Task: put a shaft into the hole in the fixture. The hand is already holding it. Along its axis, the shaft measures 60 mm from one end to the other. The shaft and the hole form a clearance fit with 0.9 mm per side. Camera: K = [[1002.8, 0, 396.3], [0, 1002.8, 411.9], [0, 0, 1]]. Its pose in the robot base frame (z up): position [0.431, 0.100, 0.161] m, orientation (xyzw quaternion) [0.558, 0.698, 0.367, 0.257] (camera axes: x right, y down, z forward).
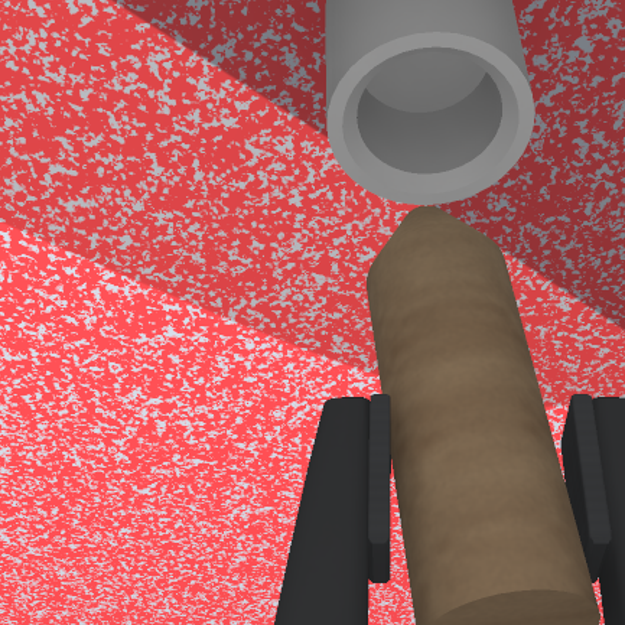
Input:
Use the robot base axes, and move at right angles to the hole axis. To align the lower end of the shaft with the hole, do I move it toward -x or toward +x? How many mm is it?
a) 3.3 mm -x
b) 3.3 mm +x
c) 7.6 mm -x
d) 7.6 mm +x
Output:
c
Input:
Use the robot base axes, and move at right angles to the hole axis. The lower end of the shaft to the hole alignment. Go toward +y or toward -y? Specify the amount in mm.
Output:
0.5 mm -y
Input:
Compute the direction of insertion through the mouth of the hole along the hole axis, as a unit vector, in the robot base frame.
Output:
[0.00, 0.00, -1.00]
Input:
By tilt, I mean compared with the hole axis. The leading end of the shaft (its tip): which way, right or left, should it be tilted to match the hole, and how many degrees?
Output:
Right, 4°
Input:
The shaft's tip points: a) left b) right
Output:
a
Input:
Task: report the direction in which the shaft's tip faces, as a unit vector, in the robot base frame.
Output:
[0.03, -0.07, -1.00]
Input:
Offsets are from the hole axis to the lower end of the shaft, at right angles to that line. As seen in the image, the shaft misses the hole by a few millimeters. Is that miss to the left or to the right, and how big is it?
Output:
To the left, 2.2 mm
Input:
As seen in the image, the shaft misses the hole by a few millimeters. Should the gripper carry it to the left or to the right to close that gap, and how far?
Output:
To the right, 2.2 mm
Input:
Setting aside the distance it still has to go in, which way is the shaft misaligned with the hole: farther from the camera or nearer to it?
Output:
Farther
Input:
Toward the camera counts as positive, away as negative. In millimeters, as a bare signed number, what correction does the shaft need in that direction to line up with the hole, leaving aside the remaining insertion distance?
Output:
7.3
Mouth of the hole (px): [430, 125]
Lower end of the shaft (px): [424, 222]
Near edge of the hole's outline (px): [424, 61]
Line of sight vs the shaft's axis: 43 deg
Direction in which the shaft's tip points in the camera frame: [-0.12, -0.79, 0.60]
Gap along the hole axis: 10.8 mm
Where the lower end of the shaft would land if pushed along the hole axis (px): [419, 169]
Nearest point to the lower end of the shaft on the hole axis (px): [436, 178]
